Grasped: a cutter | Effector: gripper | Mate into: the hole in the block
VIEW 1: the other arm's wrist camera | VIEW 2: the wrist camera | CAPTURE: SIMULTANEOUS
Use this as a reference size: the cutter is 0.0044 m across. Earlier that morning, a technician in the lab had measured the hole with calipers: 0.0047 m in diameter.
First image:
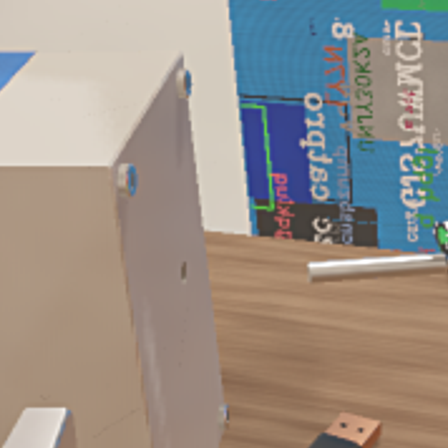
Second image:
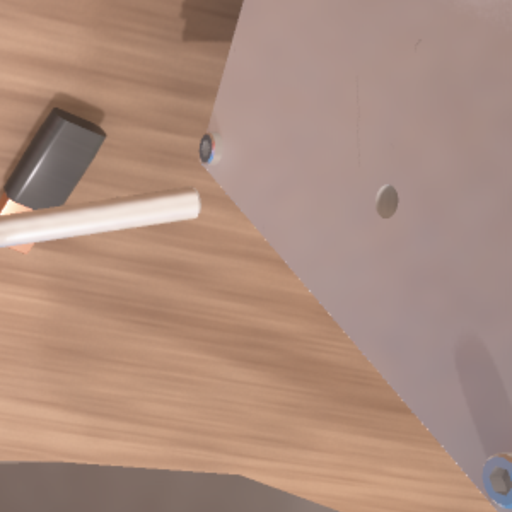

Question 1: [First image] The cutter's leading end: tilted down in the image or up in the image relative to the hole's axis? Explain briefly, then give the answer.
Leading end at (307, 273)
20 mm back along its center line: (402, 266)
If it were straight, that would be at (403, 273)
The difference has a component of 7.0 px up in the image
At about 4.77 px/mm, that's 7.0 / 4.77 = 1.5 mm
Its back end leans asin(1.5 / 20) = 4° that way, so its leading end points down in the image
So: down
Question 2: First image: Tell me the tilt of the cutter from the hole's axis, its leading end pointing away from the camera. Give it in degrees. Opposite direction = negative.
-10
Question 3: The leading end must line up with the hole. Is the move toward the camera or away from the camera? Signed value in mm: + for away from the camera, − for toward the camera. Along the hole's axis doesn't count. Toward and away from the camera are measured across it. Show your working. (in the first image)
The first image: leading end at (307, 273), hole at (184, 272)
The second image: leading end at (196, 201), hole at (386, 201)
Let g be the gap along the axis, d the offset away from the first image's camera, and s the offset downward in the first image
s ≈ 0.0 mm
In the first image it looks 25.8 mm out along the axis: 0.97 g + 0.24 d = 25.8
In the second image it looks 0.0 mm across the axis (down is positive): 0.52 d - 0.86 s = 0.0
Solving: g = 26.6 mm, d = 0.0 mm
So: 0.0
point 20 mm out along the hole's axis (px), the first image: (276, 272)
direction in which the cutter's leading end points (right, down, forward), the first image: [-1.00, 0.07, -0.06]
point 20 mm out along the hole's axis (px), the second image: (243, 201)
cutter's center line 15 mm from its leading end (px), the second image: (84, 218)
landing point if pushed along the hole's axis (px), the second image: (386, 201)
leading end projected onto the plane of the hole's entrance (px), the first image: (184, 272)
